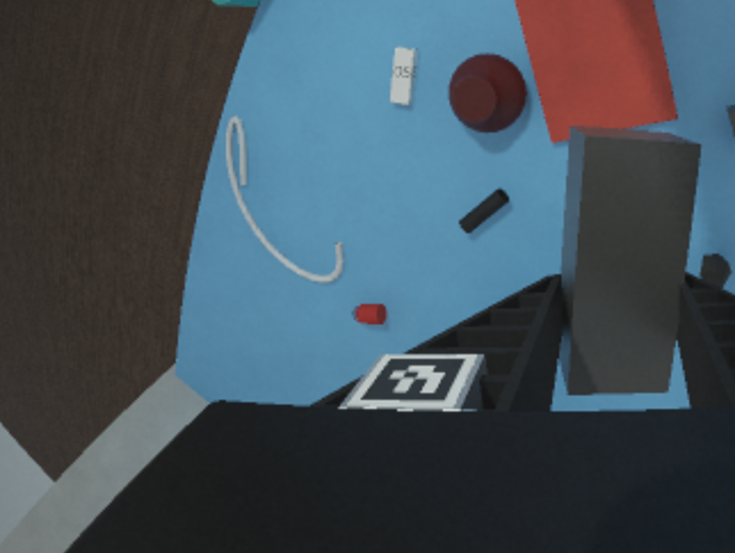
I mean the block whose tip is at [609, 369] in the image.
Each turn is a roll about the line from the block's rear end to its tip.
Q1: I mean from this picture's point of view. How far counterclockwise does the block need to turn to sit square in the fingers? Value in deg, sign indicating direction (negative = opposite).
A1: -11
